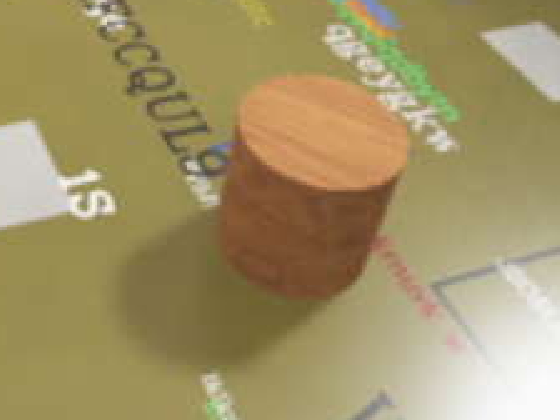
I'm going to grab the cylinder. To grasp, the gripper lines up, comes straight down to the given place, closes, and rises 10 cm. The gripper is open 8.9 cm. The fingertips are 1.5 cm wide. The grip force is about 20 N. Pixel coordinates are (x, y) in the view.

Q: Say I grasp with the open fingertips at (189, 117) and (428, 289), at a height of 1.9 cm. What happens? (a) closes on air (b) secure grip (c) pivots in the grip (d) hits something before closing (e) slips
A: b
